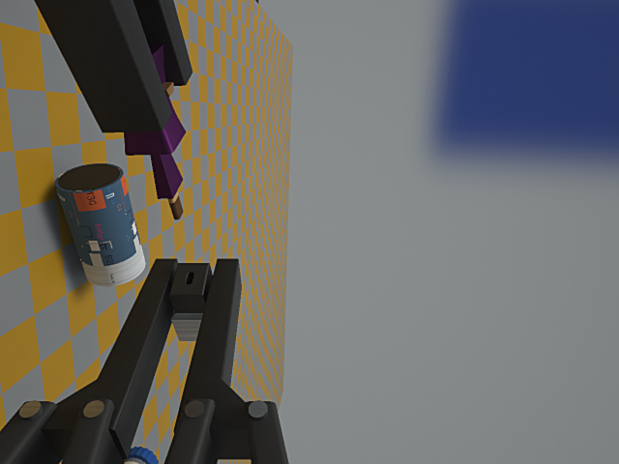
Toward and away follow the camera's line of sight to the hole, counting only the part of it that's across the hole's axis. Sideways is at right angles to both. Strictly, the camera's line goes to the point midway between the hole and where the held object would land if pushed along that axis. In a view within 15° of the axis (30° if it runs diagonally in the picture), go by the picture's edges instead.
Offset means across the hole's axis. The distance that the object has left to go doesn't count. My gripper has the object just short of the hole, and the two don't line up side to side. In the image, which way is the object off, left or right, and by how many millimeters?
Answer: Right, 2.0 mm
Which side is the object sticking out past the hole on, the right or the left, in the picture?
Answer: right
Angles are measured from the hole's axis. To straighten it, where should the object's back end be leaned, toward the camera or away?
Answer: It should be leaned toward the camera.
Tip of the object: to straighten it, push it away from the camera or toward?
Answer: Away
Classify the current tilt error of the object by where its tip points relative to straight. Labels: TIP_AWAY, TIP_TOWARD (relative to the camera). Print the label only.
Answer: TIP_TOWARD
